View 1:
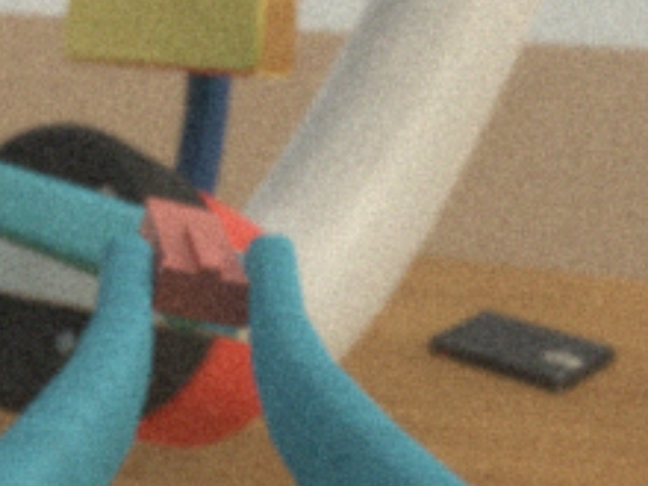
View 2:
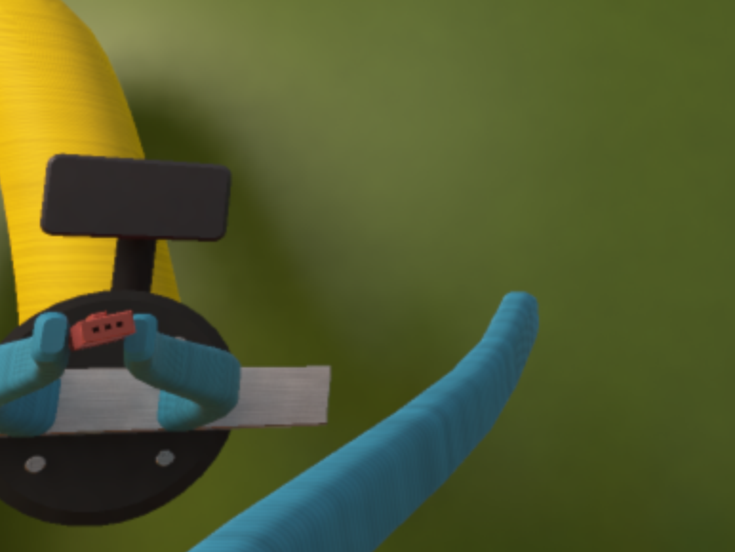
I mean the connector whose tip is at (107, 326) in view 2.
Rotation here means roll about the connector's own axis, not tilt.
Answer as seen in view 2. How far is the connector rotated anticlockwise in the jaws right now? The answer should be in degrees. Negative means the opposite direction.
+16
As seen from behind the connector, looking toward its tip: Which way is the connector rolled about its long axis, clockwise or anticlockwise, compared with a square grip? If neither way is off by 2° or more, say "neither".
clockwise
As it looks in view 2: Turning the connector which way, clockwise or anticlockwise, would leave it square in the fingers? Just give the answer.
clockwise
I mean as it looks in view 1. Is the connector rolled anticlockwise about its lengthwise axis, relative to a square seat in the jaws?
no
